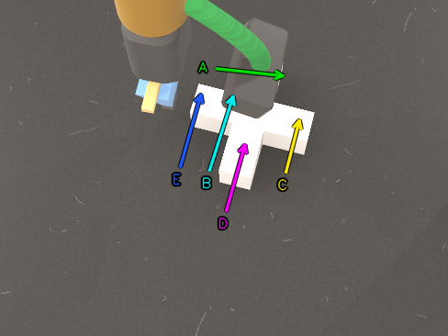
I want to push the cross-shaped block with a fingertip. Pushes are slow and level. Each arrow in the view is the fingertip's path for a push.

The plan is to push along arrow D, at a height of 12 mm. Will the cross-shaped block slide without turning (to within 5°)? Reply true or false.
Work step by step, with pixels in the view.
The push goes from (226, 210) to (244, 145).
In the view, it goes mostly up.
The center of mass is at (251, 119).
The push's line passes through the center of mass.
Pushing up, through the center of mass, slides it with almost no turn.
Answer: true
